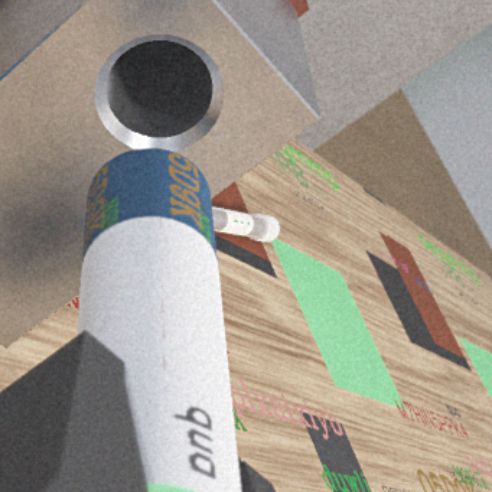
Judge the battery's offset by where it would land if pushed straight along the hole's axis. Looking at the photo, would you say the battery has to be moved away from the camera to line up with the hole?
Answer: Yes

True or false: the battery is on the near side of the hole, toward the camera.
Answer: True

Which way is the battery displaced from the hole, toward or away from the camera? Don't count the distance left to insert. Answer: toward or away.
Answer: toward

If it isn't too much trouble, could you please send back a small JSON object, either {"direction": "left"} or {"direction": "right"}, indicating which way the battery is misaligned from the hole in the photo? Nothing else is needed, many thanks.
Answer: {"direction": "left"}

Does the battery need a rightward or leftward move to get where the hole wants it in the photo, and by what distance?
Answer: Rightward, 1.4 mm
